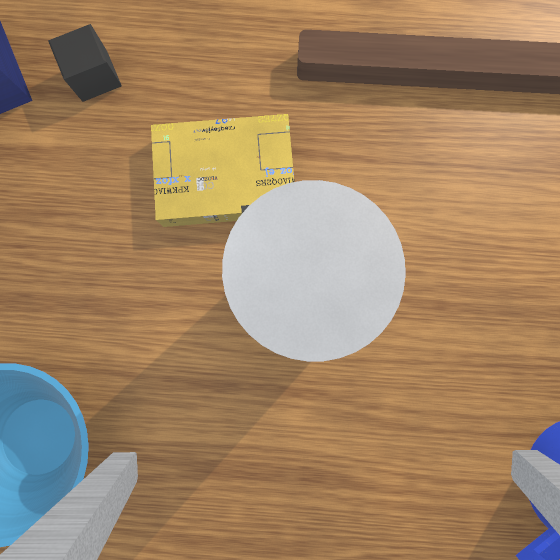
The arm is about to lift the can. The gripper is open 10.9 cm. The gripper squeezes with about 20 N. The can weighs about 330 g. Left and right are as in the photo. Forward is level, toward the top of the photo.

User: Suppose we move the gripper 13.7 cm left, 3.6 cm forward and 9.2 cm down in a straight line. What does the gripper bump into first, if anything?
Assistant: Nothing
